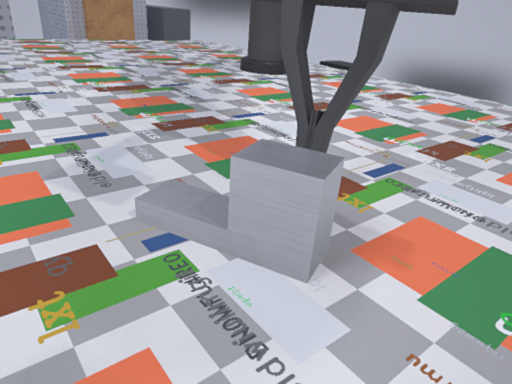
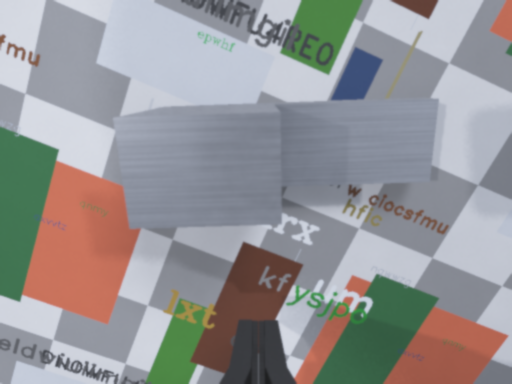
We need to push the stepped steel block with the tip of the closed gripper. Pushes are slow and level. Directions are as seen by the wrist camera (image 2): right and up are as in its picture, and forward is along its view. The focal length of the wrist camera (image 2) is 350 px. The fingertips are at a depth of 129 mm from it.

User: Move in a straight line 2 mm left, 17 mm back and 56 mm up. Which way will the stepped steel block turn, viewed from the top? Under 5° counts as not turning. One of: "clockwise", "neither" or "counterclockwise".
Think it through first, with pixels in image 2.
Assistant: The push goes from (258, 333) to (253, 180).
In image 2, it goes mostly up.
The center of mass is at (253, 151).
The push's line passes through the center of mass.
Pushing up, through the center of mass, slides it with almost no turn.
Answer: neither

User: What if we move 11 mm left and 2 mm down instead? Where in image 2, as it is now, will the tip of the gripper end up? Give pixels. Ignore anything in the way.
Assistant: (229, 340)

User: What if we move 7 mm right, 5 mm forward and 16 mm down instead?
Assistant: (277, 370)
